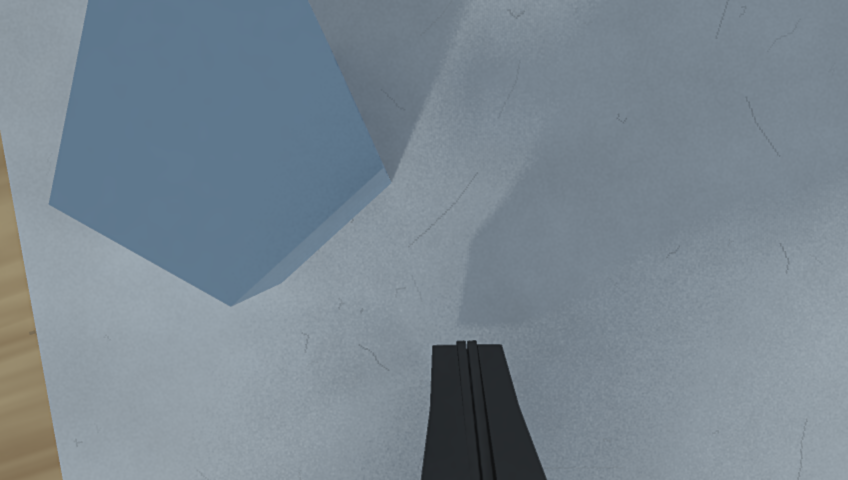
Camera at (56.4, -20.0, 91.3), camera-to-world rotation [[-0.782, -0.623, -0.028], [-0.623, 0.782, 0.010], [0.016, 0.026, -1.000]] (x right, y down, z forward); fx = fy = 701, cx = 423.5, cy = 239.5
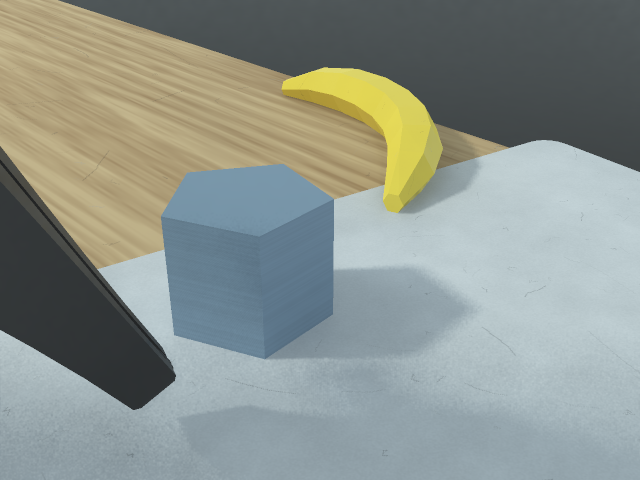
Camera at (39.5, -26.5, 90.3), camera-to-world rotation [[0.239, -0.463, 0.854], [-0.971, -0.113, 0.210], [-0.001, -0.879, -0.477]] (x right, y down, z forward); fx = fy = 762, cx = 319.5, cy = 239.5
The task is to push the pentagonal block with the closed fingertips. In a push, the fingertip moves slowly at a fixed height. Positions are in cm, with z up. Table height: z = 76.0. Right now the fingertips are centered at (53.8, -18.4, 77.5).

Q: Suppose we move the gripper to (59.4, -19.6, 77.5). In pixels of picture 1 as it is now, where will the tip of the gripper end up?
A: (278, 137)

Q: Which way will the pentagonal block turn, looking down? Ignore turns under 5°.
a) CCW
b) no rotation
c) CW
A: a

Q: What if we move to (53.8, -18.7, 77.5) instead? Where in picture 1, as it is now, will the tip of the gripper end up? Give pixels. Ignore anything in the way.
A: (473, 354)

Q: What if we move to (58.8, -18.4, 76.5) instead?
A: (274, 206)
